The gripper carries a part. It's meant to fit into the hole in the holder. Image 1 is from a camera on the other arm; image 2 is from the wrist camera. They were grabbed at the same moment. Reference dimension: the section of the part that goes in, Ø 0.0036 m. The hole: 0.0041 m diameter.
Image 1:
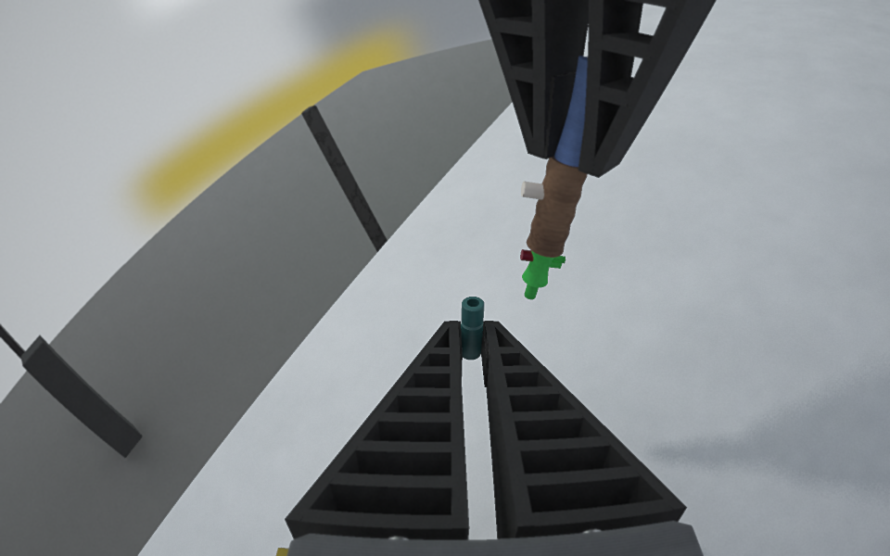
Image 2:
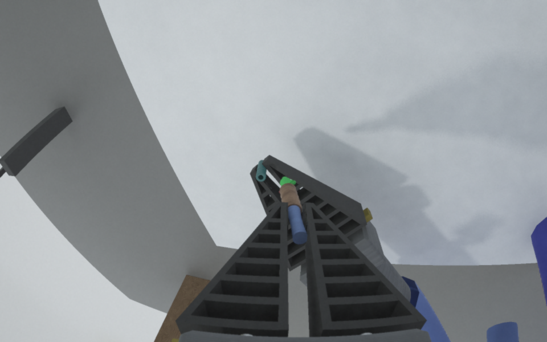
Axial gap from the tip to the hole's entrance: 9.5 mm
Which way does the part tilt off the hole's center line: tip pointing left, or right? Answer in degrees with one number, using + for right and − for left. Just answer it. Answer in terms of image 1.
-8
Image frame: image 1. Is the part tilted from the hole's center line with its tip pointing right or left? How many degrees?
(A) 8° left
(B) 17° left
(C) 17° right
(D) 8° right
A
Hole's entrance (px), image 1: [473, 302]
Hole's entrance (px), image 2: [260, 177]
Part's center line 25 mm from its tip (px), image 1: [551, 224]
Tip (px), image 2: [284, 178]
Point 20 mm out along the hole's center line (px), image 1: [475, 250]
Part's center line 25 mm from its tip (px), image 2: [289, 195]
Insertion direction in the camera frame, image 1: [0.00, 0.80, 0.60]
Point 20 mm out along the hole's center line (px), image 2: [258, 191]
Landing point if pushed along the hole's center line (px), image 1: [526, 319]
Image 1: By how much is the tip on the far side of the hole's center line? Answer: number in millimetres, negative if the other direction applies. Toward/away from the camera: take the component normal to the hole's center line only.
-5.8
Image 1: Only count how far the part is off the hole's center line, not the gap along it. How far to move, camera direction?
5.8 mm away from the camera.
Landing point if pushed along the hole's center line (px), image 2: [284, 172]
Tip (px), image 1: [529, 295]
